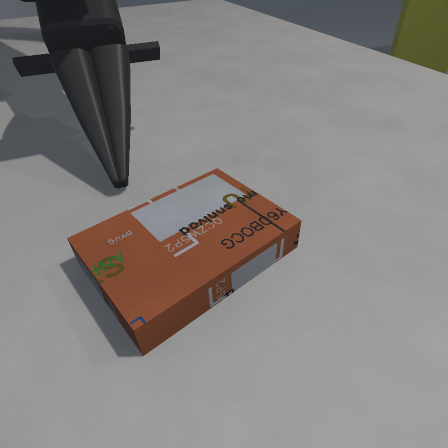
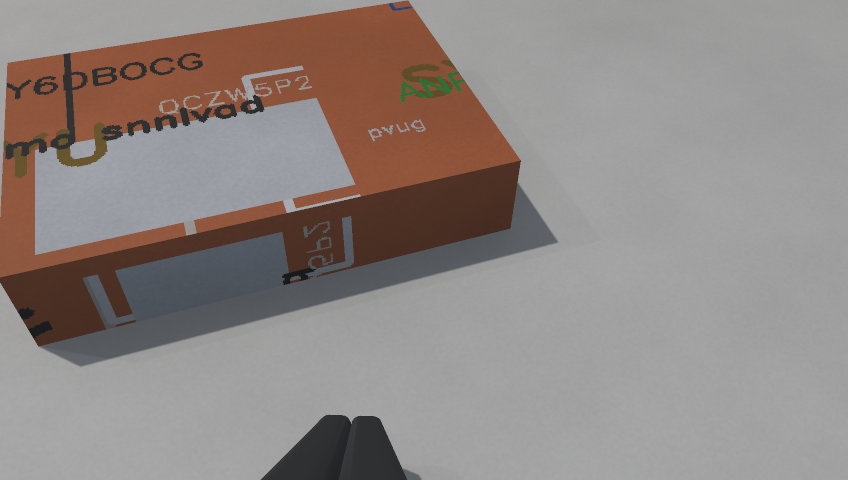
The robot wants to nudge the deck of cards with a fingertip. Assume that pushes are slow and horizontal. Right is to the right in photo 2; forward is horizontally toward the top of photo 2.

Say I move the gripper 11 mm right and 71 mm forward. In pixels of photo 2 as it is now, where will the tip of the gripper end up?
(420, 158)

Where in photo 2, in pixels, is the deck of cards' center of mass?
(254, 144)

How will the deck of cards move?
It slides, and turns counterclockwise by about 25° (seen from above).
